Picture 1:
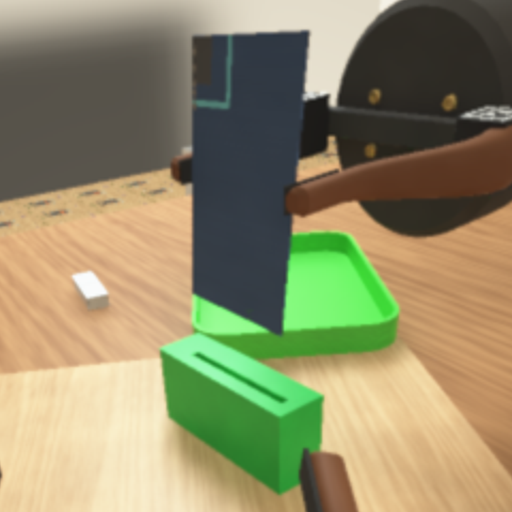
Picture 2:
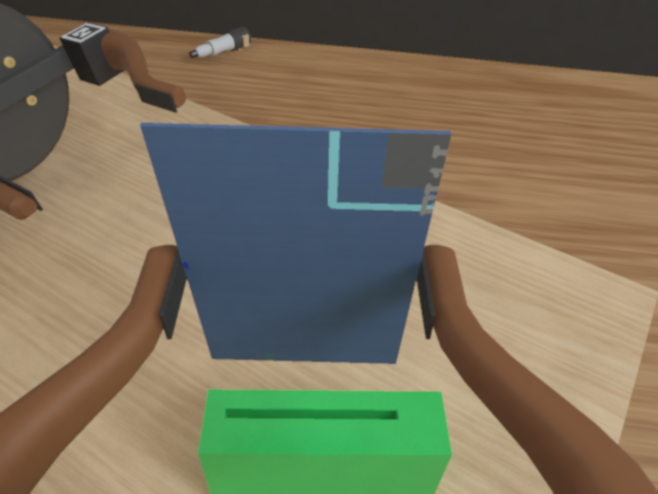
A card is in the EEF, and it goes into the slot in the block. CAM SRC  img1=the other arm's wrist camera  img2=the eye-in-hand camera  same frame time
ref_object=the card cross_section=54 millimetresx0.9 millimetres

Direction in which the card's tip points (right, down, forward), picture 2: [-0.02, 0.63, 0.78]
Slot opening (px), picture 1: x=236, y=375
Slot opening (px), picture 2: x=311, y=413
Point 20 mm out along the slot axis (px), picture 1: x=234, y=329
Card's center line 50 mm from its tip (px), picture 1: x=239, y=166
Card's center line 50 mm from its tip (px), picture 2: x=300, y=255
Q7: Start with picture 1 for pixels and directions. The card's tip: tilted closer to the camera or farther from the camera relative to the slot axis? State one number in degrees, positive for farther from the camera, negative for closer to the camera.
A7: -2
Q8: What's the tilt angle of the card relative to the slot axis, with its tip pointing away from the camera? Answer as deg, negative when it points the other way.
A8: -2
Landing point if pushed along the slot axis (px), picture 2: x=303, y=407
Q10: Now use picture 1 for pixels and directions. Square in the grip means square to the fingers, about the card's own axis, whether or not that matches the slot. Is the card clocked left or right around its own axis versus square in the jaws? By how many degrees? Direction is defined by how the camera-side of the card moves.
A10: Left, 1 degree
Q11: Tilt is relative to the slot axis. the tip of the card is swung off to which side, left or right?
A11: left
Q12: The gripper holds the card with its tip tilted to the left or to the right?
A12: The tip is tilted to the left.
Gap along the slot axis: 27.9 mm
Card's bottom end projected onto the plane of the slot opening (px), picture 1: x=236, y=379
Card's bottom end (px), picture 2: x=304, y=360
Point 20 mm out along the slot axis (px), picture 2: x=312, y=381
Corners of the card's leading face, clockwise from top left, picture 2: x=217, y=357, x=391, y=361, x=391, y=364, x=216, y=359
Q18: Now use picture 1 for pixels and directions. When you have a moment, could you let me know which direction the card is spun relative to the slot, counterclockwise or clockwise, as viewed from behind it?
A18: Clockwise
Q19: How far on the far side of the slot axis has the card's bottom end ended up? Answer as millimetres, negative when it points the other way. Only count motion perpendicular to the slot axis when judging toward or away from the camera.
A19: -3.3
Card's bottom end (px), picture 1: x=233, y=313
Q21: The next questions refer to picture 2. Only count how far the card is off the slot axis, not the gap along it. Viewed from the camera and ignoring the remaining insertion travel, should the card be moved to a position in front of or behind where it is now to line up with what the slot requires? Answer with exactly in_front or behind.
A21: in_front
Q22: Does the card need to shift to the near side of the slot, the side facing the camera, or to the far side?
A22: near
